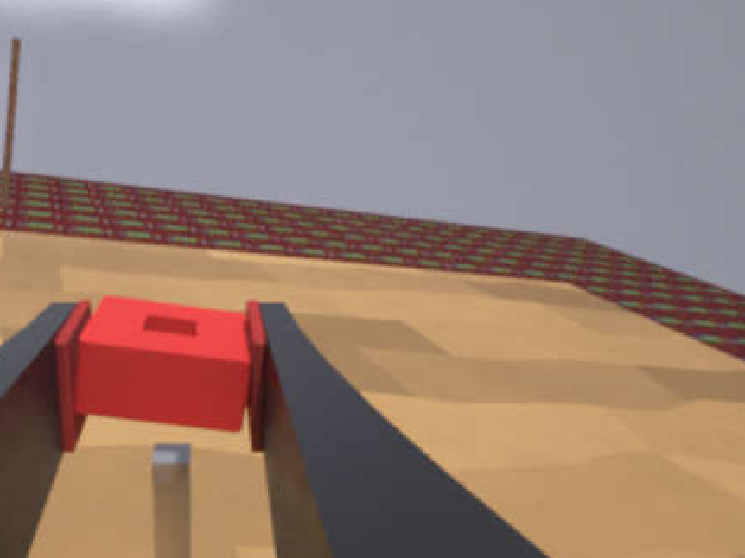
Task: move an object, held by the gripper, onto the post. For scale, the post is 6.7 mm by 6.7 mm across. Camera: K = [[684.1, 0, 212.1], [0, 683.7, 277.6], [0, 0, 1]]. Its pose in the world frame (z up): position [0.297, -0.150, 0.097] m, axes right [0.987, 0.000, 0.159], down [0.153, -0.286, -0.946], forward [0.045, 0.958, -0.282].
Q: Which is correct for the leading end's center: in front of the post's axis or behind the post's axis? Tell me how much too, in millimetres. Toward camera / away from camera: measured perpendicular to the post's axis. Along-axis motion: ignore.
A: In front, 8 mm
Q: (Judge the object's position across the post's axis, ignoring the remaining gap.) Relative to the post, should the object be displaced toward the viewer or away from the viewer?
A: Away from the viewer
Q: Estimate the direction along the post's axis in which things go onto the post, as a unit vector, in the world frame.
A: [0.16, 0.00, -0.99]
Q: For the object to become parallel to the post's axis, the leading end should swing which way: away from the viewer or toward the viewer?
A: Away
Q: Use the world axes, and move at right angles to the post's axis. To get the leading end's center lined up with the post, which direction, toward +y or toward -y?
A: +y
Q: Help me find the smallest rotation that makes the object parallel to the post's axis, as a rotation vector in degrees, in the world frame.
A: [3, -8, 0]
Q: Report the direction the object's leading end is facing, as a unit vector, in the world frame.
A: [0.03, -0.05, -1.00]
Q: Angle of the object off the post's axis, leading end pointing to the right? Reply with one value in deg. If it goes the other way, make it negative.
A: -7.8
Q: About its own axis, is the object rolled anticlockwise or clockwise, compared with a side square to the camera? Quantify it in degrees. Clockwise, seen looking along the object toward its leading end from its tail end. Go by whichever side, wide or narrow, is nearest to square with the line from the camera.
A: Clockwise, 1.0°
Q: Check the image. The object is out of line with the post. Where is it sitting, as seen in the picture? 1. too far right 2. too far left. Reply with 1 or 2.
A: 2
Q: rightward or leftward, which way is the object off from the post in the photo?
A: leftward
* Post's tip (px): (172, 452)
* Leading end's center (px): (162, 390)
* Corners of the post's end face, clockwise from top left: (155, 443), (191, 443), (190, 463), (151, 463)
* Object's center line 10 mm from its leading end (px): (170, 331)
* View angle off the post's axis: 59.1°
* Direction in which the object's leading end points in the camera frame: [-0.13, 0.96, 0.23]
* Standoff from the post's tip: 16 mm
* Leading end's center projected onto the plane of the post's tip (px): (164, 479)
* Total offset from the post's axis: 9 mm
